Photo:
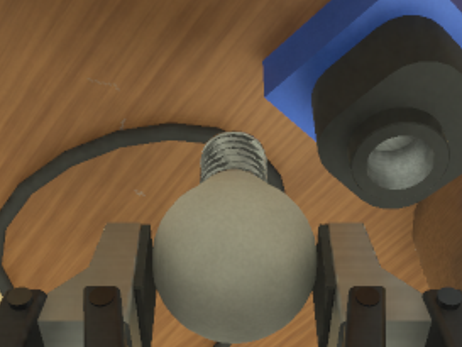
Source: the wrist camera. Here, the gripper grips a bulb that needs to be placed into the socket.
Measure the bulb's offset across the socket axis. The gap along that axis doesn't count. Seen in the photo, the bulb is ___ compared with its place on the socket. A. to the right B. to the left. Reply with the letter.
B
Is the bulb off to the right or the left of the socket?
It's off to the left.
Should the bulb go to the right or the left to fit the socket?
It should go to the right.
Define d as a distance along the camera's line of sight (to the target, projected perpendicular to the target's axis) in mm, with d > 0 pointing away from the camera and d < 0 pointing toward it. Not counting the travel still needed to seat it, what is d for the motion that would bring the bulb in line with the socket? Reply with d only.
10
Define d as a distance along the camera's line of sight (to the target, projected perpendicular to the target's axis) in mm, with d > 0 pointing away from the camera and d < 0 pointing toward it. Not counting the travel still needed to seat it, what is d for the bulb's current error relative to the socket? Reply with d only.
-10
